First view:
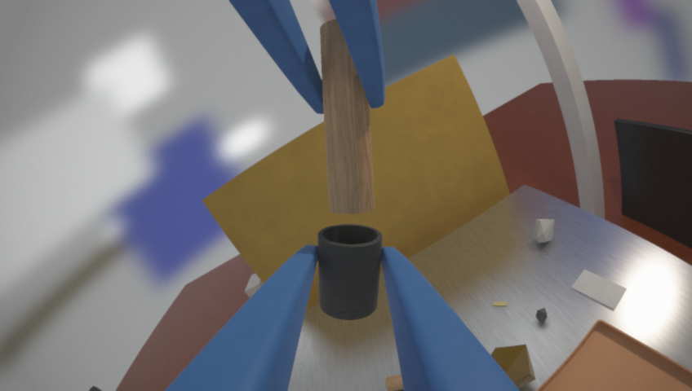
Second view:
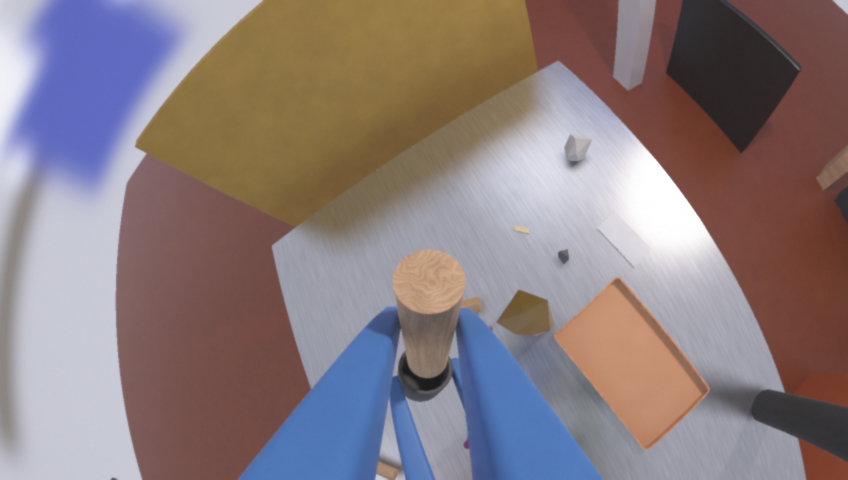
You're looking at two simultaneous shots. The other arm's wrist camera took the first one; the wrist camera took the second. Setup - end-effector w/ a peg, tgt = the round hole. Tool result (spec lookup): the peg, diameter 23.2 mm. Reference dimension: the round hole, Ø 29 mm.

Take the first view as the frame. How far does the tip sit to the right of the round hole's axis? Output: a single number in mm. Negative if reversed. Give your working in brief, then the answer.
Tip at [352, 208], round hole at [350, 233]
Gap along the axis ≈ 12.8 mm
Pushed straight in, it lands at [351, 232]
Its miss has a component of 1.4 px to the right
Scale that way ≈ 1.9 px/mm
Offset = 1.4 / 1.9 = 0.7 mm
Final answer: 0.7

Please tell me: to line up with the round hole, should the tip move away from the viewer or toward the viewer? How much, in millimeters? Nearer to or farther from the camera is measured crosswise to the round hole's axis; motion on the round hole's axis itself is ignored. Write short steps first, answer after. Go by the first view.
The first view: tip at [352, 208], round hole at [350, 233]
The second view: tip at [427, 358], round hole at [425, 368]
Let g be the gap along the axis, d the offset away from the first view's camera, and s the offset to the right in the first view
s ≈ 0.7 mm
In the first view it looks 13.0 mm out along the axis: 0.94 g + 0.34 d = 13.0
In the second view it looks -1.4 mm across the axis (right is positive): -0.68 d + 0.74 s = -1.4
Solving: g = 12.8 mm, d = 2.8 mm
Final answer: Toward, 2.8 mm

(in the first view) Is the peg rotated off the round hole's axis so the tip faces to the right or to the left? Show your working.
Tip at [352, 208]
50 mm back along its center line: [346, 112]
If it were straight, that would be at [354, 111]
The difference has a component of 7.8 px to the left
At about 1.99 px/mm, that's 7.8 / 1.99 = 3.9 mm
Its tail end leans asin(3.9 / 50) = 4° that way, so its tip points to the right
Final answer: Right

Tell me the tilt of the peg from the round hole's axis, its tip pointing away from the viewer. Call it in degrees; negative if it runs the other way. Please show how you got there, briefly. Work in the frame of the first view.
If it were straight, the peg would be seen about 75° from end-on
It's seen about 78° from end-on
Its tail end leans 78 - 75 = 3° away from the viewer, so its tip points toward the viewer
Final answer: -3
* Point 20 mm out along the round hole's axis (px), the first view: [350, 196]
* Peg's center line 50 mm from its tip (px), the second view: [428, 330]
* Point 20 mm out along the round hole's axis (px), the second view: [429, 360]
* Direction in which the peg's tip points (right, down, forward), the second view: [-0.01, 0.58, 0.81]
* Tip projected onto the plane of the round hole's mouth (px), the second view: [425, 363]

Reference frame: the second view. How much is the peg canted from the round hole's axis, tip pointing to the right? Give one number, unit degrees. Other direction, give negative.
5

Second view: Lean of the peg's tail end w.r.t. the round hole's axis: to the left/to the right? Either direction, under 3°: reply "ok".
Left
